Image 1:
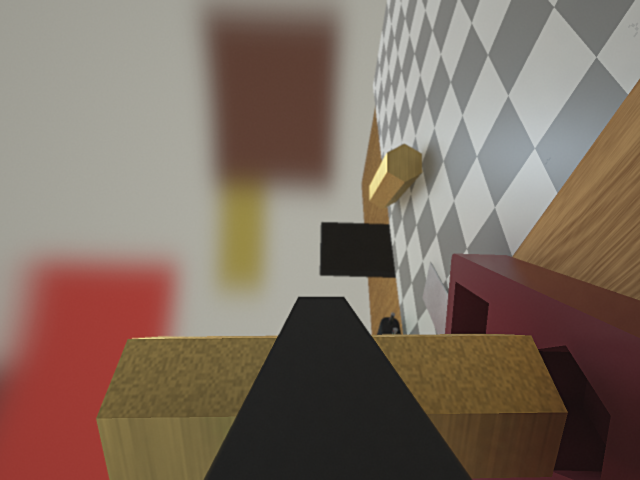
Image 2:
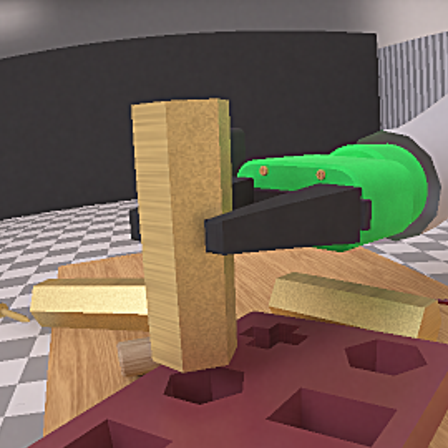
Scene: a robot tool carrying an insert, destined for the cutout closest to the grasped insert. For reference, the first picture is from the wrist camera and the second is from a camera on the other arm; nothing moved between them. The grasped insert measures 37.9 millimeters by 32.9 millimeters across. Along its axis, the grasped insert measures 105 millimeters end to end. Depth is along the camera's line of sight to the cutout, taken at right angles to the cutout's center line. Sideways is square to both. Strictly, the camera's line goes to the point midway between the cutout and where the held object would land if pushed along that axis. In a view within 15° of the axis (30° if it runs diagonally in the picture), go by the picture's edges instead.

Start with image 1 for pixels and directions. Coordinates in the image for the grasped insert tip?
(519, 395)
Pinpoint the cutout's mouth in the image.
(556, 409)
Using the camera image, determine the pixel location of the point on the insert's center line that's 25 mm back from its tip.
(430, 396)
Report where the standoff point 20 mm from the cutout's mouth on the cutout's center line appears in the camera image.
(487, 407)
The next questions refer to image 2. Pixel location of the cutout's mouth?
(204, 383)
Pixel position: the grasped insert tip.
(195, 353)
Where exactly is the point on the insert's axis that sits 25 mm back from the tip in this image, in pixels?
(191, 298)
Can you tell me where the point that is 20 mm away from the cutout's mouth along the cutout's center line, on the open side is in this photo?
(200, 340)
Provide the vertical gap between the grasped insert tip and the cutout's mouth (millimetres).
12.4
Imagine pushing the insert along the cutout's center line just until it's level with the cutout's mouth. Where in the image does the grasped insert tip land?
(198, 379)
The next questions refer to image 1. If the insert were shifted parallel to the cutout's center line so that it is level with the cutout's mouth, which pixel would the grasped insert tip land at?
(563, 396)
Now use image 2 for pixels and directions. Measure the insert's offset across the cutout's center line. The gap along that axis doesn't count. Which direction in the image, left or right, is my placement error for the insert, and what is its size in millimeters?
Left, 2.7 mm
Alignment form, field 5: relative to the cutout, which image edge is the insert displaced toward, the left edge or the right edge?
Left edge
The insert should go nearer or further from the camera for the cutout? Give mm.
Nearer, 4.7 mm.
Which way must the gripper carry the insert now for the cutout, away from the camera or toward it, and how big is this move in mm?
Toward the camera, 4.7 mm.
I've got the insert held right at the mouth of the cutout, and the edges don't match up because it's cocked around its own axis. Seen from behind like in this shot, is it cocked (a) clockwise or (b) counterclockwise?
a
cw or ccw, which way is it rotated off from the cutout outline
cw
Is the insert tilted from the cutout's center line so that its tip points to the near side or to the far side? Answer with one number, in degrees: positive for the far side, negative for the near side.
1
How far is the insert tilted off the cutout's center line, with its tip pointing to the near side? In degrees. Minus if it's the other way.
-1
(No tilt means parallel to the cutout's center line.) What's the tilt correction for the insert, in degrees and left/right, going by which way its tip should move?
2° right
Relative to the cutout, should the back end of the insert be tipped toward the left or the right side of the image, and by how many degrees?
Toward the left side, 2 degrees
